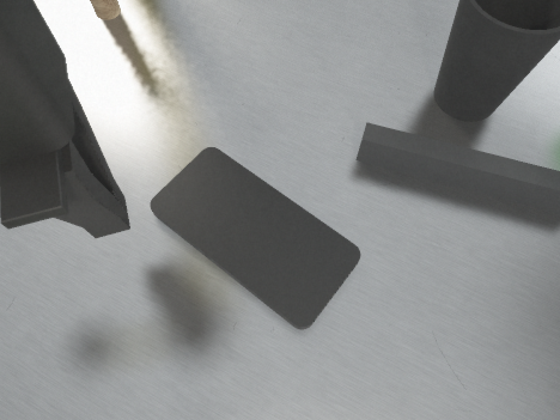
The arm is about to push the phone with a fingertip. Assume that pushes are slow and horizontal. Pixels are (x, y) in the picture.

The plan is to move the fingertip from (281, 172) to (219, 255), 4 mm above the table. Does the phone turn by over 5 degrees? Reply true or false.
true
